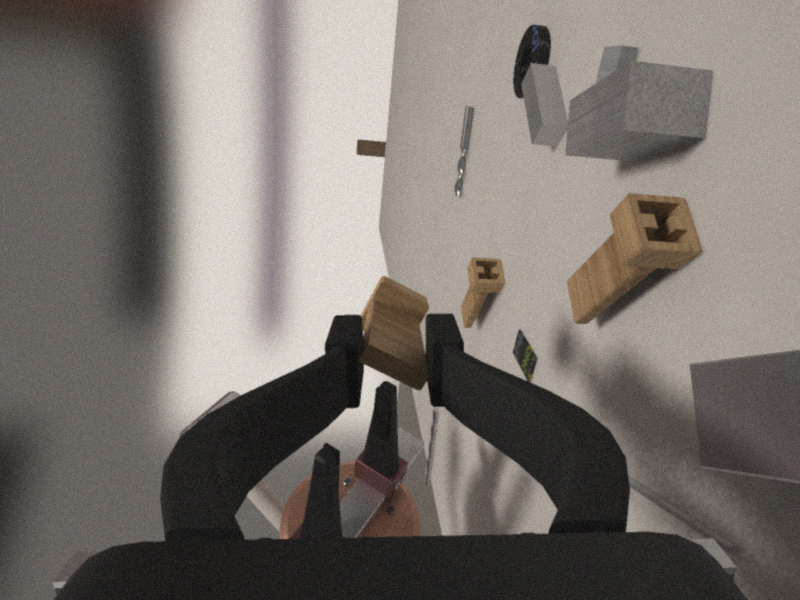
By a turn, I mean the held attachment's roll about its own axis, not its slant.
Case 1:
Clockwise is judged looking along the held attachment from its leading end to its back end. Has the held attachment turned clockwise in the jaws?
No
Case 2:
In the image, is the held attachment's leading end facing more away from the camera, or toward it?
Away
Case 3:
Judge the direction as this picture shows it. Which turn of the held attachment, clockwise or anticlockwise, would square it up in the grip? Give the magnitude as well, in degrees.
Anticlockwise, 29°
